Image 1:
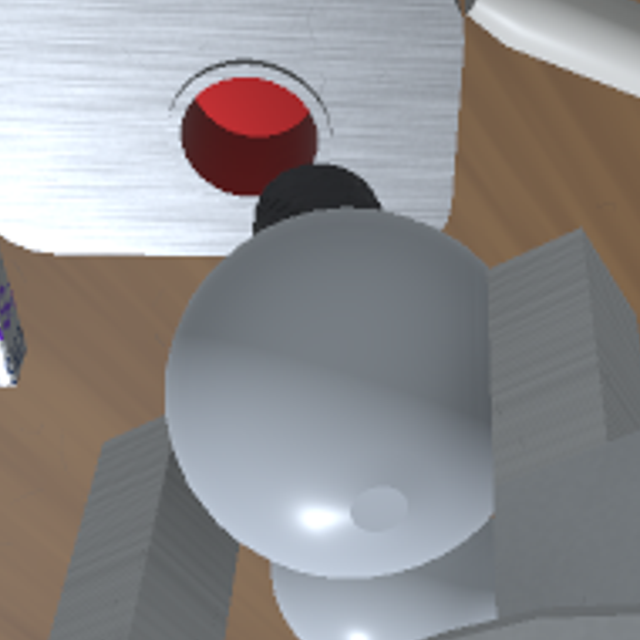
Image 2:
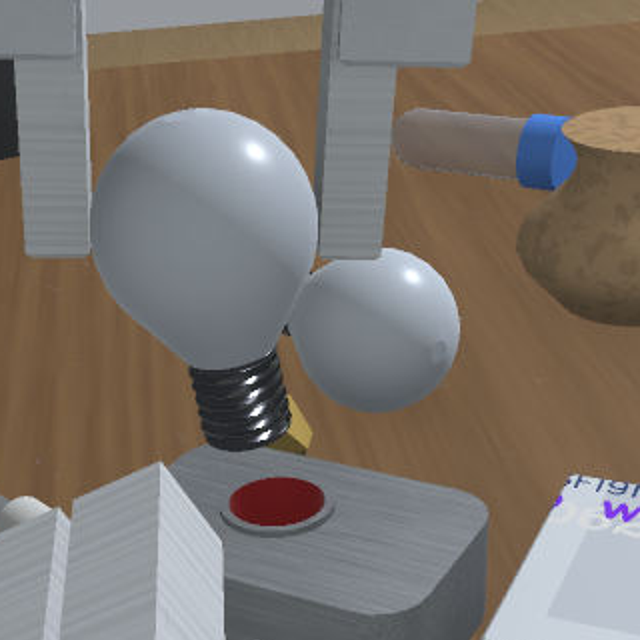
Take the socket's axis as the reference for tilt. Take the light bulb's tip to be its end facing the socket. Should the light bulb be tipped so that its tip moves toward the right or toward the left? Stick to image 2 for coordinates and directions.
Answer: Its tip should move toward the left.
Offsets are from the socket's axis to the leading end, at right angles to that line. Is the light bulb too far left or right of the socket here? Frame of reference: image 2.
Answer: left
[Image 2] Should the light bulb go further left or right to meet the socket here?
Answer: right
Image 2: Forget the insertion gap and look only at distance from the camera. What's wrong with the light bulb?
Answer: Too far from the camera.
